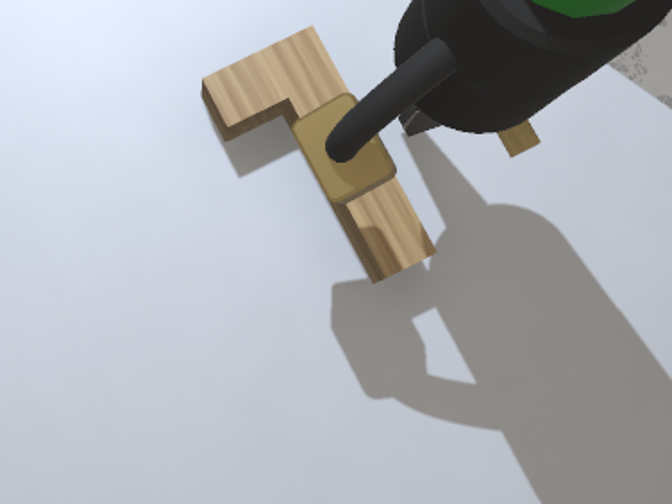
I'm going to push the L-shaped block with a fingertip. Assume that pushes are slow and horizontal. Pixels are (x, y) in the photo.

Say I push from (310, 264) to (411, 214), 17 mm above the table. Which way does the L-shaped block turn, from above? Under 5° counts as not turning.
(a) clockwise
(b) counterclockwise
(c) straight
b

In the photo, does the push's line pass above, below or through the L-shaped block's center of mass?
Below it

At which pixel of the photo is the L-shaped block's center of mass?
(322, 143)
